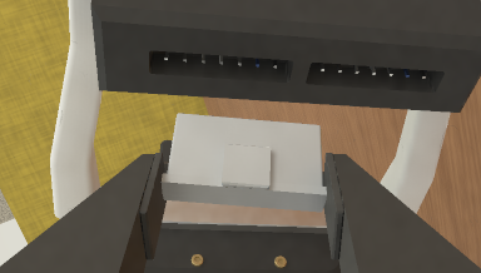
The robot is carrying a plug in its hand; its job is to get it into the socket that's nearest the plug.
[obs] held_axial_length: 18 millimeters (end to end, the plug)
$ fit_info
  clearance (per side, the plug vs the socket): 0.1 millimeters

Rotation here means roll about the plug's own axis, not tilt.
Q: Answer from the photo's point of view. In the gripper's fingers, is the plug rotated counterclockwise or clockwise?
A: clockwise
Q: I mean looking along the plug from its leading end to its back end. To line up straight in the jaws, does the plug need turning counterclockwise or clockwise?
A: clockwise
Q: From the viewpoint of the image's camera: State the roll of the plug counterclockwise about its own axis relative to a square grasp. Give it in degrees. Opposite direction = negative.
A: -5.1
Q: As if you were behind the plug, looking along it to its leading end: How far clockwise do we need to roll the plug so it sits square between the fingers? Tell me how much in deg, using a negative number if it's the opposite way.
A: -5.1
